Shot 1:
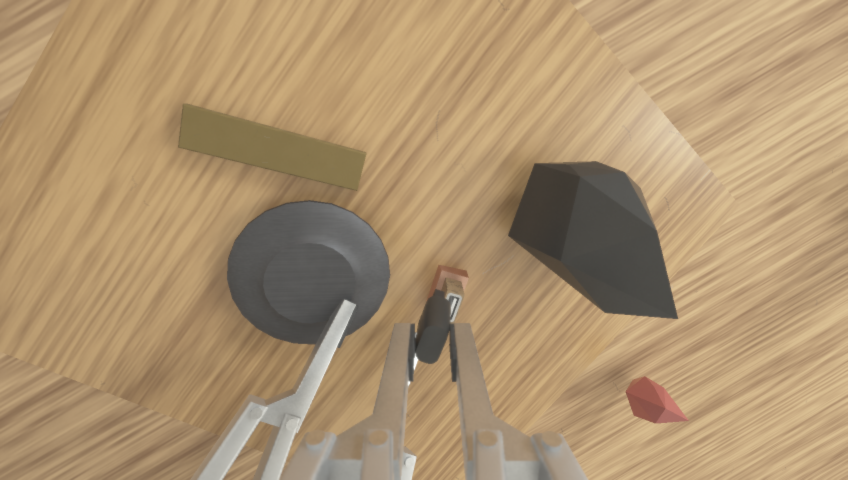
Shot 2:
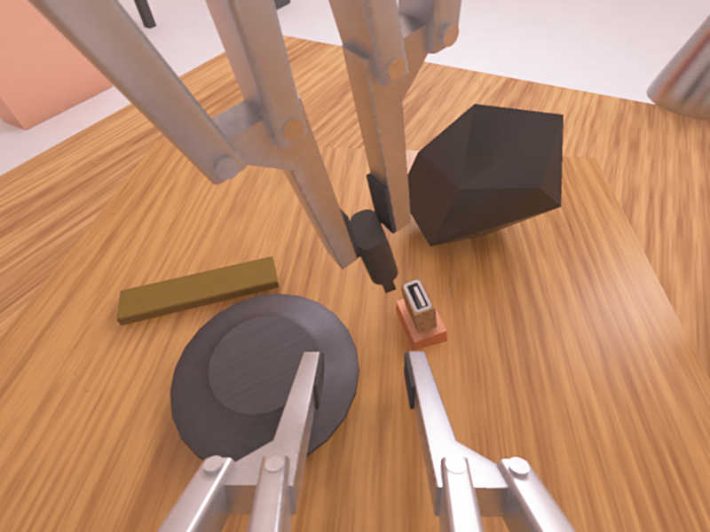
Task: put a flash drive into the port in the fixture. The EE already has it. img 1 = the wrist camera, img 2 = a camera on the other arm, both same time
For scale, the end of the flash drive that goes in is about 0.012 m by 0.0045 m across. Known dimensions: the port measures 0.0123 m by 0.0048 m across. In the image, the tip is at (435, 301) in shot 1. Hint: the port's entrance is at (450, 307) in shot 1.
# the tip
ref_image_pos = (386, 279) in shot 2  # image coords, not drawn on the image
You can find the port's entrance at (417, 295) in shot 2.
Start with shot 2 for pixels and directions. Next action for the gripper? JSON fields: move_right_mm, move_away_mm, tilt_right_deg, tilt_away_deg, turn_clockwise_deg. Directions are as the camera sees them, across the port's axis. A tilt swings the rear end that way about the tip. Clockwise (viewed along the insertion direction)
{"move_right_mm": 10.5, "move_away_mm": -3.9, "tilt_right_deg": 3, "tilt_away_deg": 4, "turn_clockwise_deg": -2}
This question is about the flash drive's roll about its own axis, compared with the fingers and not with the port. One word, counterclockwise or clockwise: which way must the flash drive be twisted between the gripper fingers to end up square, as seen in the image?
counterclockwise
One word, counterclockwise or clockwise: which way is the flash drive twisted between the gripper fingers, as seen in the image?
clockwise
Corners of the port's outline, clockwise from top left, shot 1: (450, 295), (459, 297), (451, 320), (442, 317)
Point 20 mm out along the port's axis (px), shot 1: (453, 329)
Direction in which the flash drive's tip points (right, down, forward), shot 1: [0.08, -0.32, 0.95]
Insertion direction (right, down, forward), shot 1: [0.00, -0.28, 0.96]
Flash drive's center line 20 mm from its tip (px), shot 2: (375, 251)
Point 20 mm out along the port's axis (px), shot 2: (412, 267)
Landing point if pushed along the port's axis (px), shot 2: (390, 293)
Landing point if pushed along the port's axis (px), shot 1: (435, 291)
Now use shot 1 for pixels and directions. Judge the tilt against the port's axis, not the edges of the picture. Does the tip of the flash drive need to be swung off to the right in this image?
No.
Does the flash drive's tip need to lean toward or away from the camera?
It needs to lean away from the camera.
